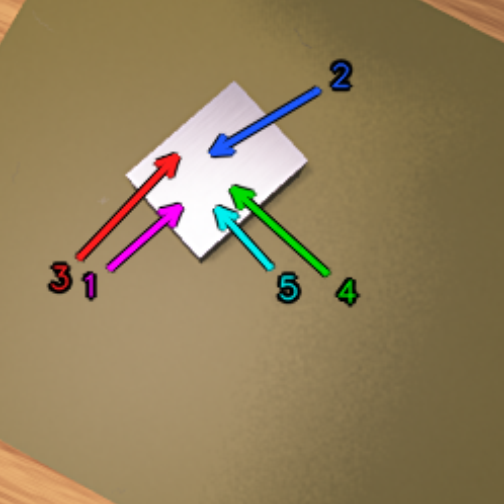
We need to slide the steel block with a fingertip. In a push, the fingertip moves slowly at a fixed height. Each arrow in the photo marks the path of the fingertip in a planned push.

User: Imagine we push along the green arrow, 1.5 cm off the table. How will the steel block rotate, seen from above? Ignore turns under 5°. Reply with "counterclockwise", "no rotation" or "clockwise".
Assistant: no rotation
